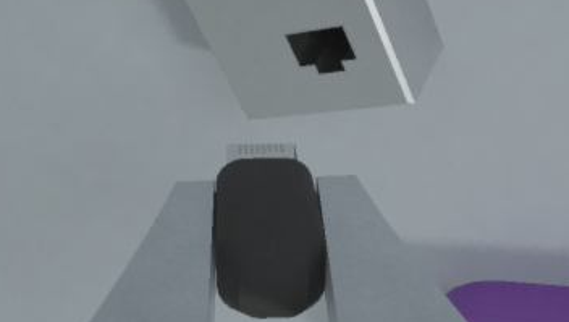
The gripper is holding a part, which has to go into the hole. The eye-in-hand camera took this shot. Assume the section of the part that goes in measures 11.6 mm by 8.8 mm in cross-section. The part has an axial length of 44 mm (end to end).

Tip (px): (260, 161)
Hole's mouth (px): (320, 46)
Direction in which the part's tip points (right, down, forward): [0.00, -0.48, 0.88]
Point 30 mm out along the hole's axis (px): (255, 151)
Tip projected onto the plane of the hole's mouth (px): (324, 55)

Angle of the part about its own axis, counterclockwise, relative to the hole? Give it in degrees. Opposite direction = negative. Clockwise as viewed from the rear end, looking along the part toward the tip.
-22.3

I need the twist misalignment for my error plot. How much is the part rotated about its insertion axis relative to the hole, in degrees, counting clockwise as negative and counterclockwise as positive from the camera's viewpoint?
-22.3°

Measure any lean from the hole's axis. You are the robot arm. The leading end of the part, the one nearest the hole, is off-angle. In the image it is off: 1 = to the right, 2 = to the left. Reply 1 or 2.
2

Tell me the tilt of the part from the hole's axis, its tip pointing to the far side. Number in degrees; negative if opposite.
31.3

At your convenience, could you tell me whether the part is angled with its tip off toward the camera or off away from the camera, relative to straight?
Away
